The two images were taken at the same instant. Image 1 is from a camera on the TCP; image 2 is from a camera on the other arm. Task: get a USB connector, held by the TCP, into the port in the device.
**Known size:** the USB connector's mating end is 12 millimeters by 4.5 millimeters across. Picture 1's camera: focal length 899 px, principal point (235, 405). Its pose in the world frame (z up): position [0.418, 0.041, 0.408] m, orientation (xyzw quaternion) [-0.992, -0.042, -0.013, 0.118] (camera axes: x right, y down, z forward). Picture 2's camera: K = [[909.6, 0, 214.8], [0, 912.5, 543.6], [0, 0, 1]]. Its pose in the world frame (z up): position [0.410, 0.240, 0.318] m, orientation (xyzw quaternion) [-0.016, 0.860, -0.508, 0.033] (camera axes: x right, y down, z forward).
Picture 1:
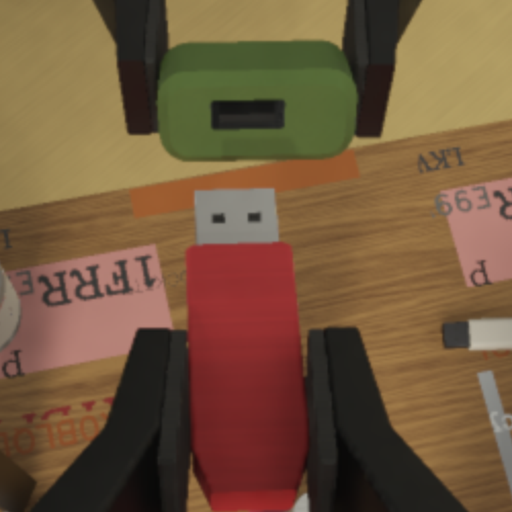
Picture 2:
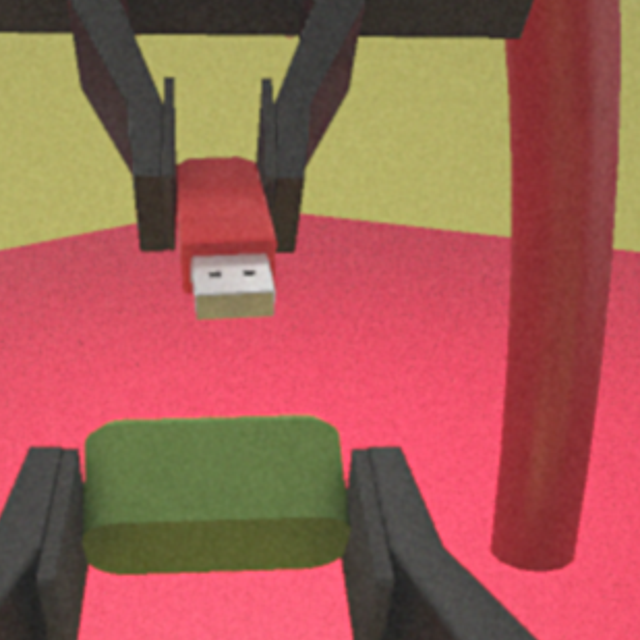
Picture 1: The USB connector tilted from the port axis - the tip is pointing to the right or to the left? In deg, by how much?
0.0°
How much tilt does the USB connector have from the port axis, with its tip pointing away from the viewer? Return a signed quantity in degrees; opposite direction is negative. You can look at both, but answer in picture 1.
-21.0
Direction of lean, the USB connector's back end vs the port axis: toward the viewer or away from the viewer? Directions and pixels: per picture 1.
Away
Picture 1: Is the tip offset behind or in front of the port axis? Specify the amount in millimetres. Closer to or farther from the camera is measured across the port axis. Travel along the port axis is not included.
Behind, 2.6 mm
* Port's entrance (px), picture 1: (247, 114)
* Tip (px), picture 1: (234, 198)
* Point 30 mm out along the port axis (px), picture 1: (255, 198)
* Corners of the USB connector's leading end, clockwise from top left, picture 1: (194, 189), (274, 187), (273, 207), (194, 209)
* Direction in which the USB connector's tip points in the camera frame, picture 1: [-0.05, -0.88, 0.48]
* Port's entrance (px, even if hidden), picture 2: (224, 436)
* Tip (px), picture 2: (235, 306)
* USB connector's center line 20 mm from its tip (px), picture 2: (225, 245)
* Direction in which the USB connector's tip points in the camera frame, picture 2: [0.07, 0.69, -0.72]
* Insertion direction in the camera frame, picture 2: [0.04, 0.90, -0.42]
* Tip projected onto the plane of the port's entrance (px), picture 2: (244, 446)
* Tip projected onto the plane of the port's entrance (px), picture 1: (230, 130)
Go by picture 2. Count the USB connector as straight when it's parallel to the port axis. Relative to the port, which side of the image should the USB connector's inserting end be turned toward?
Left
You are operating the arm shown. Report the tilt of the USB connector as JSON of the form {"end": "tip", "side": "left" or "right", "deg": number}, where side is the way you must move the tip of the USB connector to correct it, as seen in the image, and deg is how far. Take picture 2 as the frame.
{"end": "tip", "side": "left", "deg": 2.6}
